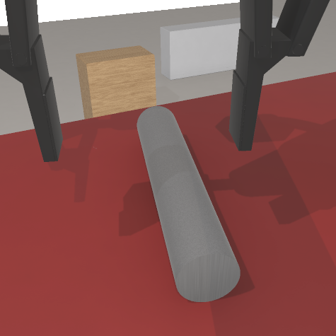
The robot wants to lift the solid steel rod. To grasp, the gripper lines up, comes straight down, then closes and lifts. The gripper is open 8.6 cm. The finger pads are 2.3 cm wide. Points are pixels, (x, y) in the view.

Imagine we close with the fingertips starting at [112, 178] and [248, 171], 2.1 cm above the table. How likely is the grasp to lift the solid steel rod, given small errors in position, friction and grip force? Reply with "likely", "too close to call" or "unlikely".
unlikely
